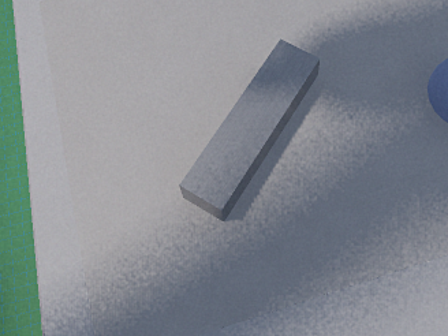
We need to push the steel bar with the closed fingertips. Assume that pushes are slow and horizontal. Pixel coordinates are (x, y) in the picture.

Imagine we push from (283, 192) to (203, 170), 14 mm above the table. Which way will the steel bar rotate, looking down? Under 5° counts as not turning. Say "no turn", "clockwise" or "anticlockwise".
clockwise

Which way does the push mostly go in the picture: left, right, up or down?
left
